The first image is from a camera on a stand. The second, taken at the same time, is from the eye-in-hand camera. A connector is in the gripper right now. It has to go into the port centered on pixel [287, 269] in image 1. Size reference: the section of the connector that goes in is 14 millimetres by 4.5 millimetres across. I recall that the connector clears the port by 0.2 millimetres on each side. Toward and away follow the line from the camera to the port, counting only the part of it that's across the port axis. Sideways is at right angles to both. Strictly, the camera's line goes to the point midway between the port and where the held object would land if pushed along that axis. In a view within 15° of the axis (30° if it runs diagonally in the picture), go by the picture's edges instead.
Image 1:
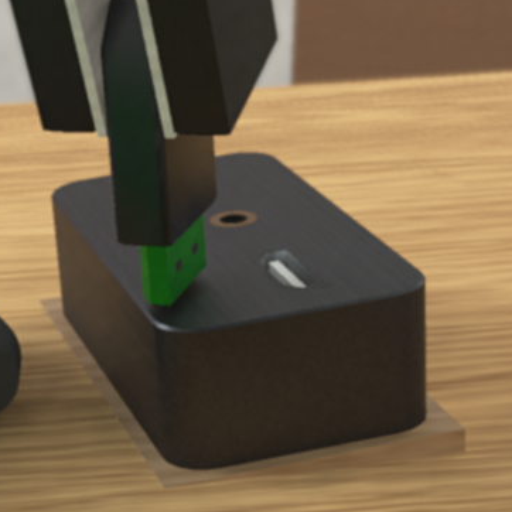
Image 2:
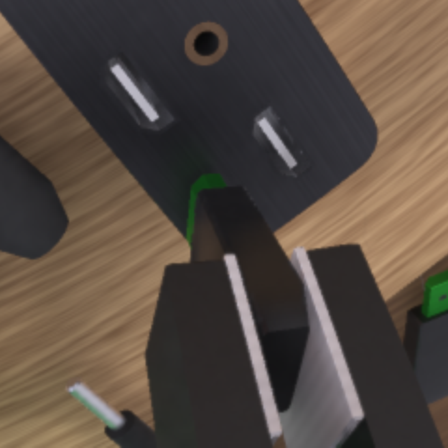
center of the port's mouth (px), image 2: (279, 145)
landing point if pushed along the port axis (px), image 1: (173, 293)
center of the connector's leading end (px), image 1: (172, 285)

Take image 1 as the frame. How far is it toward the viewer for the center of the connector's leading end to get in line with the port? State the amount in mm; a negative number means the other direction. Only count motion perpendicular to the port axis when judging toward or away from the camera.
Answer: -5.6

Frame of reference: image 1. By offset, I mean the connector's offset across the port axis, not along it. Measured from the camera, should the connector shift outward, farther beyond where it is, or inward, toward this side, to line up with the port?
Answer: Outward
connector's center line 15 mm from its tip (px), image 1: (165, 178)
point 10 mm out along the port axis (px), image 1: (284, 199)
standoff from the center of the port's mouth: 1.0 mm
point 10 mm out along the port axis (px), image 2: (301, 172)
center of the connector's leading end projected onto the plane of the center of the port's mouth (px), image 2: (200, 207)

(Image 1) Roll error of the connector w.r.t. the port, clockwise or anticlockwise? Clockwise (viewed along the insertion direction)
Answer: clockwise

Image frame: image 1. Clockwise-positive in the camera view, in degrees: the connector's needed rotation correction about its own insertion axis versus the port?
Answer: -37°
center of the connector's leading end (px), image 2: (201, 211)
